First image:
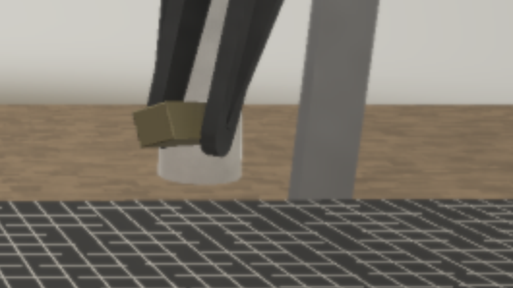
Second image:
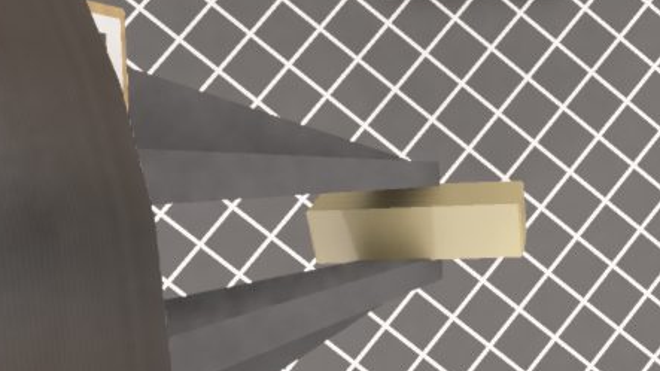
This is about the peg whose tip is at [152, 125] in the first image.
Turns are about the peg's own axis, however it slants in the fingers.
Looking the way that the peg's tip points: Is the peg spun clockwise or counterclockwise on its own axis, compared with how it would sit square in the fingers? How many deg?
Clockwise, 22°
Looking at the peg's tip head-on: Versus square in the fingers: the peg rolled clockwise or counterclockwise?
Counterclockwise
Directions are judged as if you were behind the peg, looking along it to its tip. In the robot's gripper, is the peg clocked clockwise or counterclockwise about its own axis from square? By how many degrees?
Clockwise, 22°
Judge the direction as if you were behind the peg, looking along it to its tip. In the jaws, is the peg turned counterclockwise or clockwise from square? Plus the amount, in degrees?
Clockwise, 22°
